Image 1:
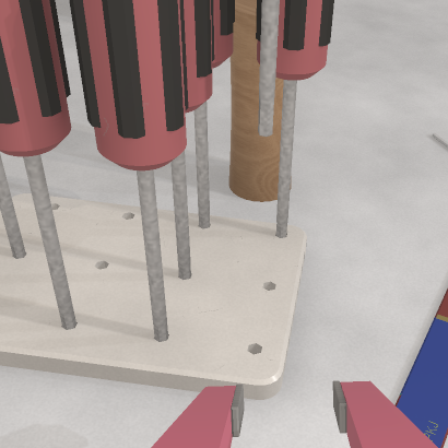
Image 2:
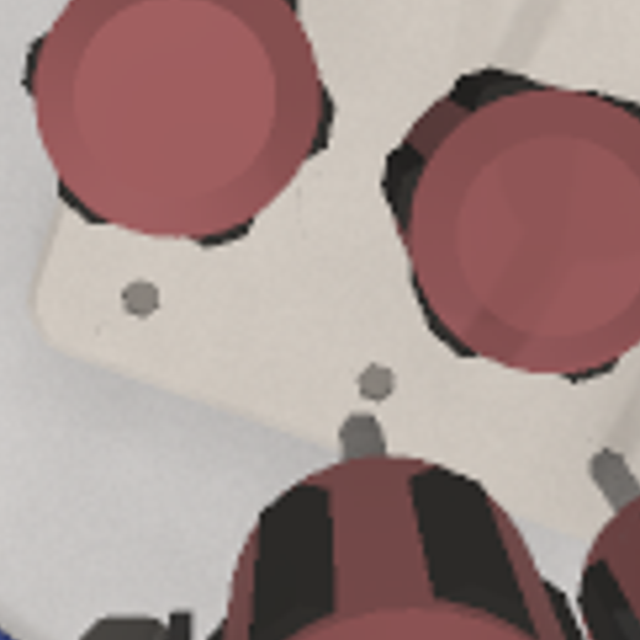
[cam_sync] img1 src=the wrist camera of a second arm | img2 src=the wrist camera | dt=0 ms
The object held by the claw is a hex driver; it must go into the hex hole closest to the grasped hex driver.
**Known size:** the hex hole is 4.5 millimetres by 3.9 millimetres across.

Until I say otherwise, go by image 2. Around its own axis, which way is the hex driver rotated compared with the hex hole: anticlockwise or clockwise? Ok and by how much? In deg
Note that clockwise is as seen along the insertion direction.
Can't tell exactly from this view: somewhere between 1° clockwise and 30° anticlockwise. I'd look again from closer, or from another side.

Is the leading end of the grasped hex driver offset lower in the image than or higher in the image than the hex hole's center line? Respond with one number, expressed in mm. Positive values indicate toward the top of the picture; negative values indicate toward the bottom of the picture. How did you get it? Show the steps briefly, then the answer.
Tip at [361, 430], hex hole at [376, 382]
Gap along the axis ≈ 54.0 mm
Pushed straight in, it lands at [349, 349]
Its miss has a component of 33.1 px toward the top of the picture
Scale that way ≈ 9.07 px/mm
Offset = 33.1 / 9.07 = 3.6 mm
Answer: +3.6
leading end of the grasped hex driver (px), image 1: [265, 133]
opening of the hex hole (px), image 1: [269, 286]
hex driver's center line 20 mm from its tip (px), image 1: [268, 56]
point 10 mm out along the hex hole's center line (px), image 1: [270, 260]
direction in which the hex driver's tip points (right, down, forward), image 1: [-0.07, 0.75, 0.66]
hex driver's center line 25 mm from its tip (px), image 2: [368, 485]
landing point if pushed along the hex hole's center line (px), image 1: [259, 293]
